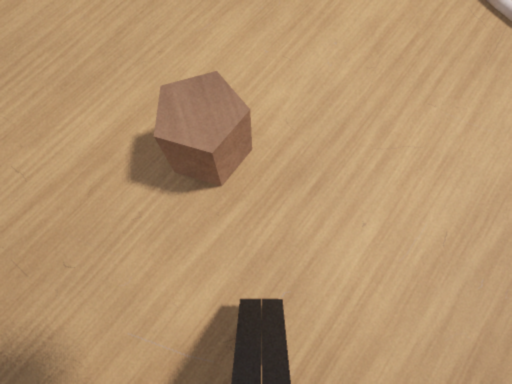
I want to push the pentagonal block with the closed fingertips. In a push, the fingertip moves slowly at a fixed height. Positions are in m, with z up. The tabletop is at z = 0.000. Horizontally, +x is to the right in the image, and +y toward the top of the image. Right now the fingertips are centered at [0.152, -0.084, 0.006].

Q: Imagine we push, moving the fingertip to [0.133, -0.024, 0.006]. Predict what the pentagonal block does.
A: It slides along with almost no turn.
